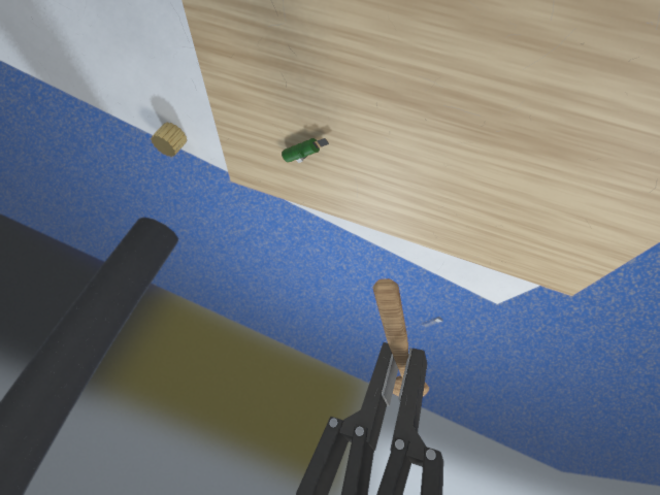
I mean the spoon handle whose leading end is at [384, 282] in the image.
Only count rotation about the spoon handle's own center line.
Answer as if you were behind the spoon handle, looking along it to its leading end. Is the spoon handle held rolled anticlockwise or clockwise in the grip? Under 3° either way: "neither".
clockwise
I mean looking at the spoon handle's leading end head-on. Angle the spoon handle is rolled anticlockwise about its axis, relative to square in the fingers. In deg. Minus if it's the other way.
14
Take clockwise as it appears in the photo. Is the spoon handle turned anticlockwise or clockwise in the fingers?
anticlockwise
